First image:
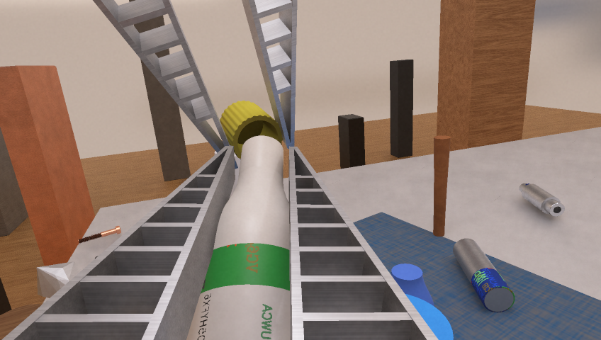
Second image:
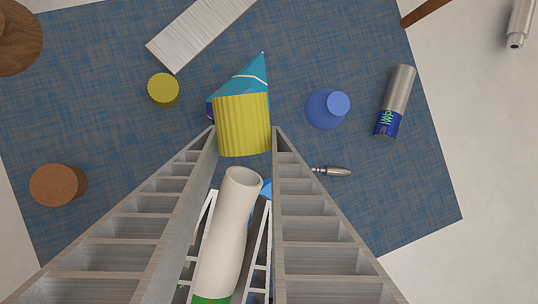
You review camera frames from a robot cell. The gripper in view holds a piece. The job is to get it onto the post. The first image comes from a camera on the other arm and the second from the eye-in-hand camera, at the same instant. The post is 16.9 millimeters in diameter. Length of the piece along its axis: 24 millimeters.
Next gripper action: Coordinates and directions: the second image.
Swing the piece's tail end 27 degrees right and 13 degrees toward the camera, pivoting on its leading end. Shift the piece 3.5 mm right and 2.7 mm toward the camera. Then push it straight on.
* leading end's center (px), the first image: [258, 140]
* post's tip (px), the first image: [262, 150]
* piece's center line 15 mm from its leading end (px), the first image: [248, 129]
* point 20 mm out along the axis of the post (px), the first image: [264, 119]
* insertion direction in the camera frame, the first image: [0.02, 0.73, -0.68]
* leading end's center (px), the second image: [245, 150]
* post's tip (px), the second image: [245, 176]
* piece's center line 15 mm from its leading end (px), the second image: [241, 115]
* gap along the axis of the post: 10.0 mm
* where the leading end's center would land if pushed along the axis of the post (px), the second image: [238, 170]
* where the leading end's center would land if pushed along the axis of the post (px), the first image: [257, 156]
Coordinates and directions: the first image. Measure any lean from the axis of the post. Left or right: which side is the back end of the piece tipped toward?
Left
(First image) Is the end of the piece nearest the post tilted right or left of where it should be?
right
